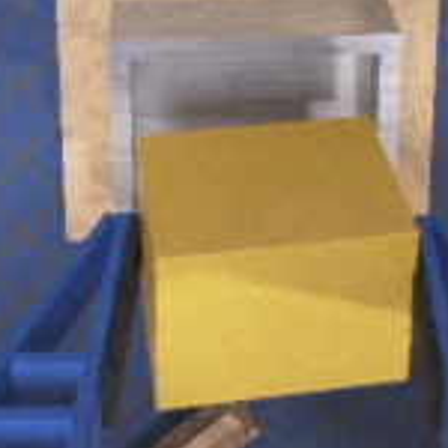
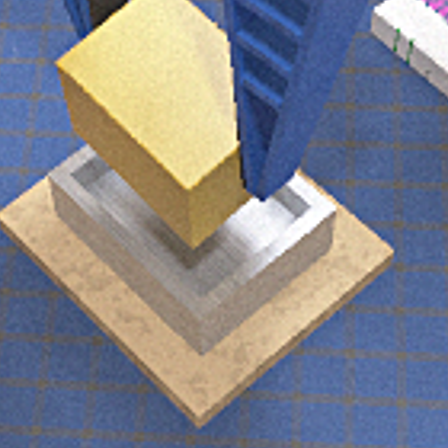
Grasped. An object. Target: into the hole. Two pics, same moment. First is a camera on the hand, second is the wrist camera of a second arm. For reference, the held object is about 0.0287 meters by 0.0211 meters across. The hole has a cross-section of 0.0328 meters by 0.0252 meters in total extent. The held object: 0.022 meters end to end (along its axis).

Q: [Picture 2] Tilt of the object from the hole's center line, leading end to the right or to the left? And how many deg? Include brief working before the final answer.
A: Leading end at [180, 147]
20 mm back along its center line: [175, 87]
If it were straight, that would be at [176, 69]
The difference has a component of 2.2 px to the left
At about 6.82 px/mm, that's 2.2 / 6.82 = 0.3 mm
Its rear end leans asin(0.3 / 20) = 1° that way, so its leading end points to the right
Final answer: right, 1 degree

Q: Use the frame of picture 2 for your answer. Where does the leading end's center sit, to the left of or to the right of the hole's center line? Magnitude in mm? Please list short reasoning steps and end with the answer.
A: Leading end at [180, 147], hole at [189, 190]
Gap along the axis ≈ 12.1 mm
Pushed straight in, it lands at [183, 188]
Its miss has a component of 6.4 px to the left
Scale that way ≈ 5.98 px/mm
Offset = 6.4 / 5.98 = 1.1 mm
Final answer: left, 1.1 mm

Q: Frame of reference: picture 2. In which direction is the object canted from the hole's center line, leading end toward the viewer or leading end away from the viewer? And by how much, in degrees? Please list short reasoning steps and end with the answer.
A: If it were straight, the object would be seen about 35° from end-on
It's seen about 26° from end-on
Its rear end leans 35 - 26 = 9° toward the viewer, so its leading end points away from the viewer
Final answer: away, 9 degrees
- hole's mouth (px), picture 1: [255, 142]
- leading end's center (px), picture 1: [252, 195]
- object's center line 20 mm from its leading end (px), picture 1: [282, 308]
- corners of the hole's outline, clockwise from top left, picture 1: [129, 60], [380, 53], [374, 220], [134, 229]
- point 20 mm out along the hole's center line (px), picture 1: [266, 227]
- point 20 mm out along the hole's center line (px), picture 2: [186, 120]
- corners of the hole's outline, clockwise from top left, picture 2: [69, 174], [179, 92], [313, 207], [200, 299]
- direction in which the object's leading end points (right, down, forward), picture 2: [0.08, 0.38, 0.92]
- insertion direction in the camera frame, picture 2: [0.06, 0.51, 0.86]
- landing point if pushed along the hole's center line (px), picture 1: [247, 145]
